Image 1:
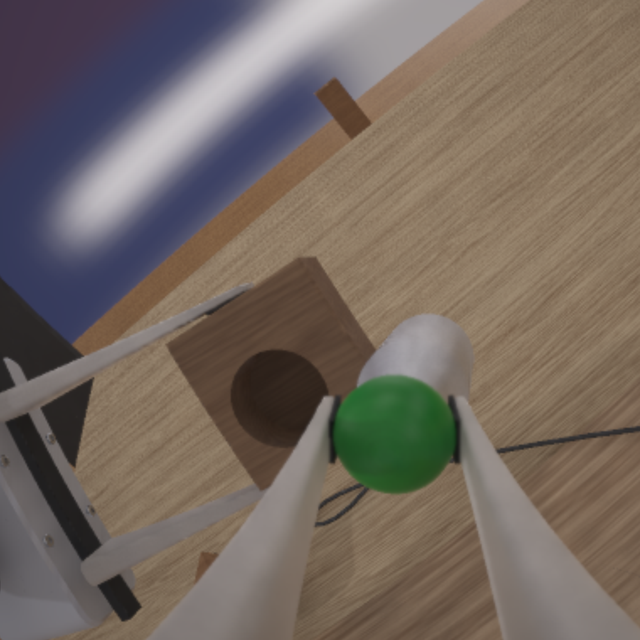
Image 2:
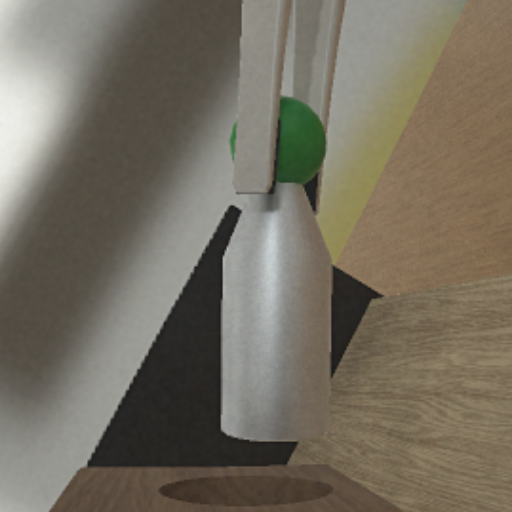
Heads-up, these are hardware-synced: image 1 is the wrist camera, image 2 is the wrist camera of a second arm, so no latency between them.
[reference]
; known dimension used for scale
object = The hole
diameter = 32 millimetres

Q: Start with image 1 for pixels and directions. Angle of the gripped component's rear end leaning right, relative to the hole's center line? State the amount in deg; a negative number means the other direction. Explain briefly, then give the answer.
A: Leading end at (429, 357)
50 mm back along its center line: (407, 405)
If it were straight, that would be at (427, 392)
The difference has a component of 20.1 px left
At about 4.48 px/mm, that's 20.1 / 4.48 = 4.5 mm
Its rear end leans asin(4.5 / 50) = 5° that way, so its leading end points right
=> -5
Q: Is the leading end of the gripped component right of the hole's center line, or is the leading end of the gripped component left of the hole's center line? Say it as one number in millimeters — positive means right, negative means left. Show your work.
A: Leading end at (429, 357), hole at (279, 399)
Gap along the axis ≈ 6.0 mm
Pushed straight in, it lands at (429, 354)
Its miss has a component of 151.3 px right
Scale that way ≈ 3.23 px/mm
Offset = 151.3 / 3.23 = 46.8 mm
=> 46.8
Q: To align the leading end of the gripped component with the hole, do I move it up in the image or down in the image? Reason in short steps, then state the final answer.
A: Leading end at (429, 357), hole at (279, 399)
Gap along the axis ≈ 6.0 mm
Pushed straight in, it lands at (429, 354)
Its miss has a component of 48.5 px up in the image
Scale that way ≈ 3.16 px/mm
Offset = 48.5 / 3.16 = 15.3 mm
=> down
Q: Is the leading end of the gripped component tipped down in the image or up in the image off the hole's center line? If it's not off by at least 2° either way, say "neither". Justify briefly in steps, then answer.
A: Leading end at (429, 357)
50 mm back along its center line: (407, 405)
If it were straight, that would be at (427, 392)
The difference has a component of 13.6 px down in the image
At about 4.3 px/mm, that's 13.6 / 4.3 = 3.2 mm
Its rear end leans asin(3.2 / 50) = 4° that way, so its leading end points up in the image
=> up
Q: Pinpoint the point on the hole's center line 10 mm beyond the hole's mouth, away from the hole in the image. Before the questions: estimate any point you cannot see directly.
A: (271, 406)
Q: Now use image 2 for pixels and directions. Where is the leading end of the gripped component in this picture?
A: (274, 430)
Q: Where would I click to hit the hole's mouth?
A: (246, 489)
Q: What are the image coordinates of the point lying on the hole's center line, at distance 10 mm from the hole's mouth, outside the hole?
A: (245, 435)
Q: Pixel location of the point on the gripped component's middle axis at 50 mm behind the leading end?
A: (277, 226)
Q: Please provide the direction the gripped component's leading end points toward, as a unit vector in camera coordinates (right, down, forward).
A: [-0.01, 1.00, 0.02]
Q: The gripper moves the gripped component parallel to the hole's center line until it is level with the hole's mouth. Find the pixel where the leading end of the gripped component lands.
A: (275, 454)
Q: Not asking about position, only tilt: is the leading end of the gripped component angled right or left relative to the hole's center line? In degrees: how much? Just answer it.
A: left, 1°
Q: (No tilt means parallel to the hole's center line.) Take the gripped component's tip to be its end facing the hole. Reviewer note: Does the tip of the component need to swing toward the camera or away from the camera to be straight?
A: The tip needs to swing 6° toward the camera.
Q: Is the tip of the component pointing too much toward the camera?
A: No
